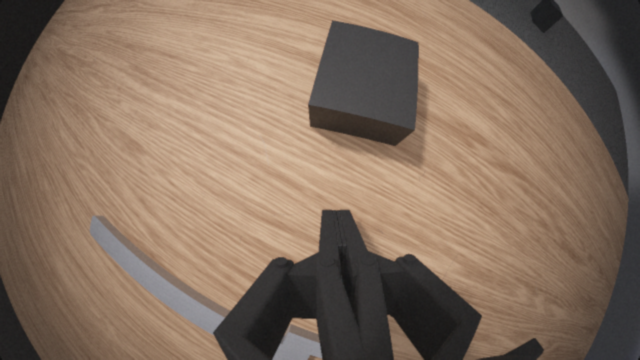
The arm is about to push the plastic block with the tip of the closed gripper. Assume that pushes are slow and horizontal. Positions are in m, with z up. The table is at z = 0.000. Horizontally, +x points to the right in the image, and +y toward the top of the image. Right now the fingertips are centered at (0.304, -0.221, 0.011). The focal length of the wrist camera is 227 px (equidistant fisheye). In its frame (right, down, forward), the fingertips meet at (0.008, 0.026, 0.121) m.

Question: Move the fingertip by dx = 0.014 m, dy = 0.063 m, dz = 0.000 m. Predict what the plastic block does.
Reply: It slides along with almost no turn.

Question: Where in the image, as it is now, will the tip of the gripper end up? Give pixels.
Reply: (357, 118)

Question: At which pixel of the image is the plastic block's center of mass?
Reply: (365, 81)

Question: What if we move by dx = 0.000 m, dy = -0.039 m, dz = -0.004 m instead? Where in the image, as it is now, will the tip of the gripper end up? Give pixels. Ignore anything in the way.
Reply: (334, 293)

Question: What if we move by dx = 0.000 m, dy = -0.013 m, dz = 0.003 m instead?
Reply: (335, 252)
